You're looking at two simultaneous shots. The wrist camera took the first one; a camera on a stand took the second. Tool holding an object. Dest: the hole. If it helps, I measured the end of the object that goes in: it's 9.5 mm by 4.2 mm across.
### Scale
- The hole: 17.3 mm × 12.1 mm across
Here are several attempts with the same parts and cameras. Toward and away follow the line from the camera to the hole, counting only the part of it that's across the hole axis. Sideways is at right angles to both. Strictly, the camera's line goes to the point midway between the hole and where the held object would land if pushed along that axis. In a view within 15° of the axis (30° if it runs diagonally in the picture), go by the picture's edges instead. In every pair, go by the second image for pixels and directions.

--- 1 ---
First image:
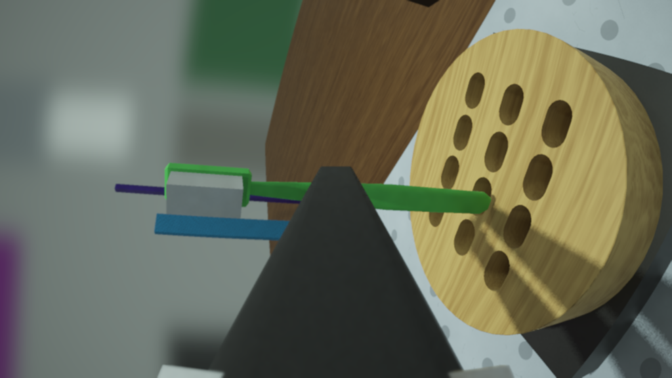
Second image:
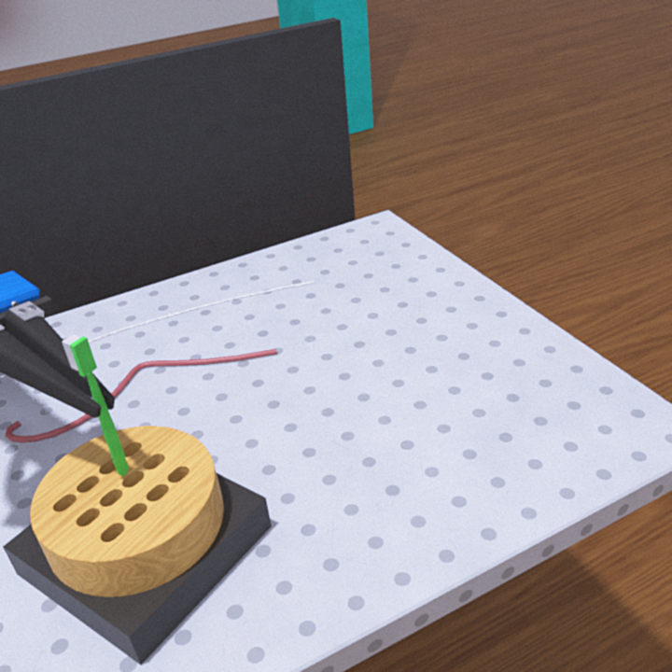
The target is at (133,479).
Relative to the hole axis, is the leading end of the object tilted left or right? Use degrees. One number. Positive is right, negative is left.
0
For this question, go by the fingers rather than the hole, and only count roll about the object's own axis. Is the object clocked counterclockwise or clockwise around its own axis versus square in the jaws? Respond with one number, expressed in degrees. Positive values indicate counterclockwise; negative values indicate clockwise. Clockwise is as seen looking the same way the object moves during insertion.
-2

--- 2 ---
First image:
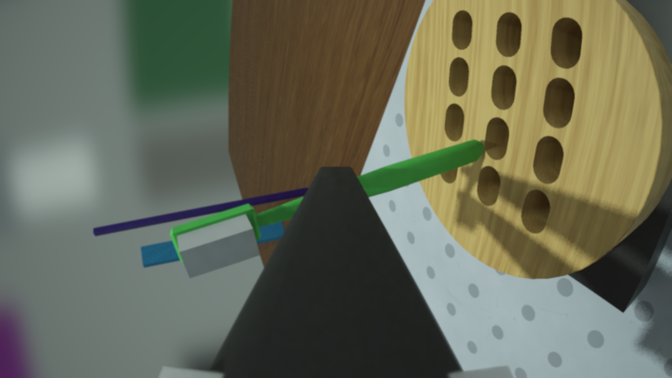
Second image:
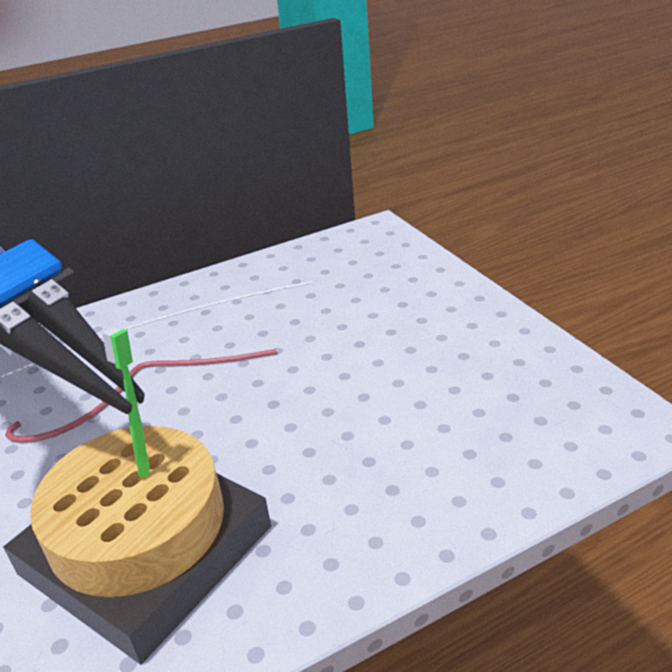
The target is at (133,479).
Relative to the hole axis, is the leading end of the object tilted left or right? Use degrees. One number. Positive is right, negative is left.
-6
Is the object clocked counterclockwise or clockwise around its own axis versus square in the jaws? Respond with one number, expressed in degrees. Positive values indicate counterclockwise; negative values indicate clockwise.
0

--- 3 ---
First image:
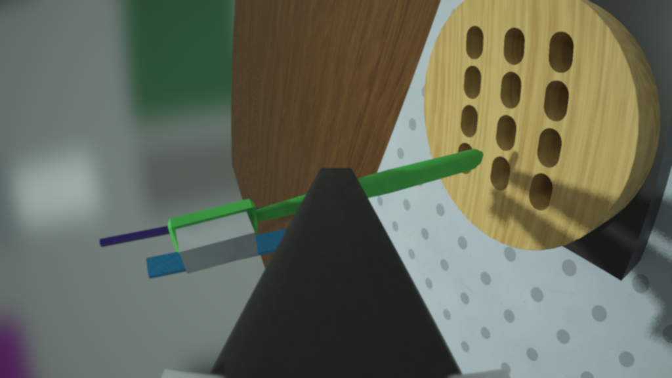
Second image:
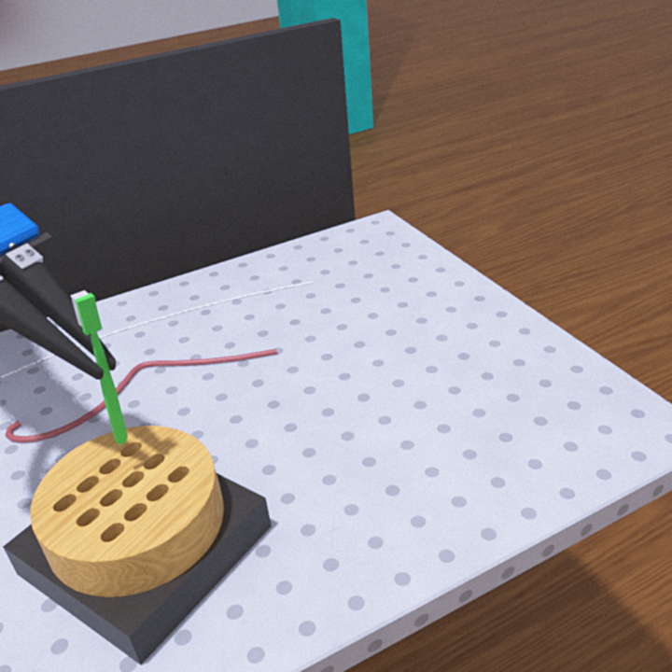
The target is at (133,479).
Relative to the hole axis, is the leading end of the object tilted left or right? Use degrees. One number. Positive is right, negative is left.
-3
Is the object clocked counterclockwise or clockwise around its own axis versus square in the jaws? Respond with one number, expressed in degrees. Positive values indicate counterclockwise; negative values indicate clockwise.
-14

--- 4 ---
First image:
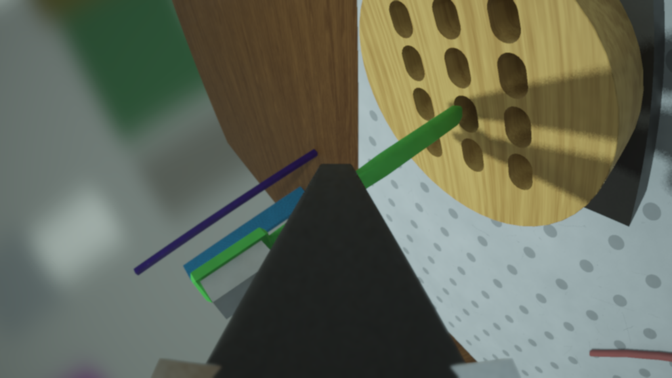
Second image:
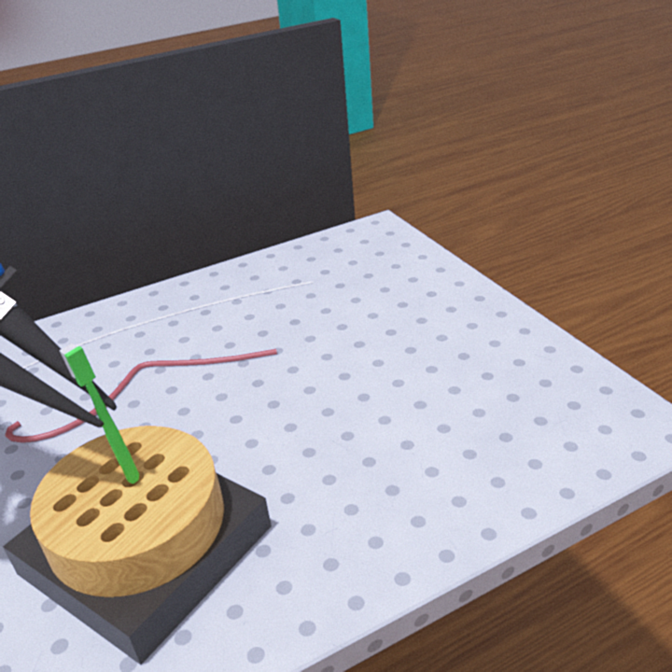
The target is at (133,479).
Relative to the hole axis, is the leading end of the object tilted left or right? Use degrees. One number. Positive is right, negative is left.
5
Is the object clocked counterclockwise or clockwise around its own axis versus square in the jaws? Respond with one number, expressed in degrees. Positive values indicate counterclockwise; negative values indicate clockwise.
-7
